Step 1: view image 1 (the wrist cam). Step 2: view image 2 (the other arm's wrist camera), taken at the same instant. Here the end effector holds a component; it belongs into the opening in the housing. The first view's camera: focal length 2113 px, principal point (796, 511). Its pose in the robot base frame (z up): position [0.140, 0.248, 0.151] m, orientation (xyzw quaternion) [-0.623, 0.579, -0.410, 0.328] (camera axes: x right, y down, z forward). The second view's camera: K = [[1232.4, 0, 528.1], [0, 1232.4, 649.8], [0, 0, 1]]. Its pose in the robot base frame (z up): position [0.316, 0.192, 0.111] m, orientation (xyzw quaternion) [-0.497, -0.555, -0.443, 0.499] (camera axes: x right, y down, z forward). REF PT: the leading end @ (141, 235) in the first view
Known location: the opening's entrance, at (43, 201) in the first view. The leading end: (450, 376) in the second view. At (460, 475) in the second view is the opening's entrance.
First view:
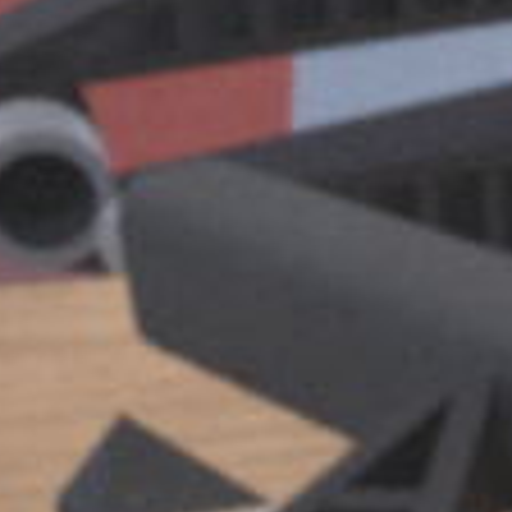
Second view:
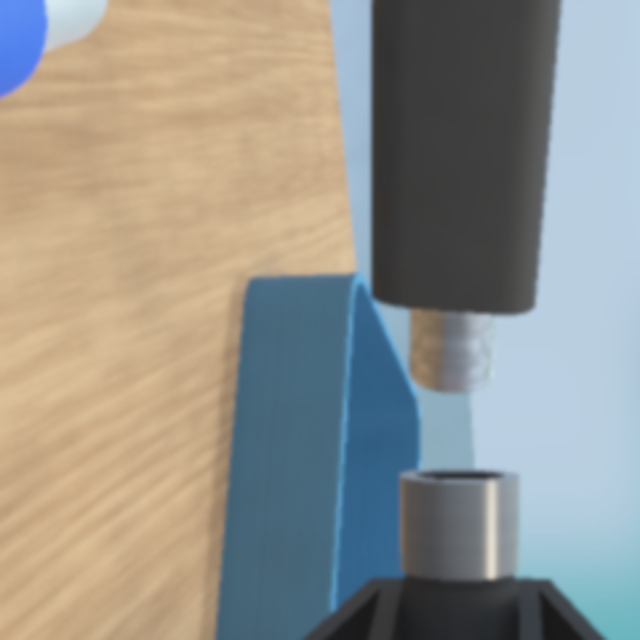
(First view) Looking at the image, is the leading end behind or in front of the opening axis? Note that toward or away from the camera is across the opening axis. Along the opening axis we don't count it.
behind

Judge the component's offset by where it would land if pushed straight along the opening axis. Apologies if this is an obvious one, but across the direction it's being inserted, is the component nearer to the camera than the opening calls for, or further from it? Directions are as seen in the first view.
further
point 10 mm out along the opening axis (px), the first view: (53, 245)

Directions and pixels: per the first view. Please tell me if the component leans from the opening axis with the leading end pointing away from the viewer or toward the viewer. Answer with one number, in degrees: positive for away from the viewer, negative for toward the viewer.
1

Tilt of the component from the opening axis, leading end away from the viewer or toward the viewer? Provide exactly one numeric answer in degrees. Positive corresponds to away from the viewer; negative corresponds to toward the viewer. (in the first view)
1
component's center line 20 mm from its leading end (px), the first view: (287, 294)

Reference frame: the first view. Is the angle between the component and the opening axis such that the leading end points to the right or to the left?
left

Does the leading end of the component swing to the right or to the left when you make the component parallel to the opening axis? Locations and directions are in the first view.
right
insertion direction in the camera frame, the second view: [-0.01, 0.97, 0.25]
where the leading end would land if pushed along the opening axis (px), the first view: (128, 198)
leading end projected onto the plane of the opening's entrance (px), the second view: (450, 483)
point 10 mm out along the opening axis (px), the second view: (459, 356)

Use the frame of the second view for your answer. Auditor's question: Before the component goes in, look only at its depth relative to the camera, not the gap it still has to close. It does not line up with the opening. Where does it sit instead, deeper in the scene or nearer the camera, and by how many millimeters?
Nearer the camera, 6 mm

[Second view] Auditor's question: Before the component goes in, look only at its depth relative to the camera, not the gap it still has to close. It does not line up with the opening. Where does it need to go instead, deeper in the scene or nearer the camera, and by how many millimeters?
Deeper in the scene, 6 mm
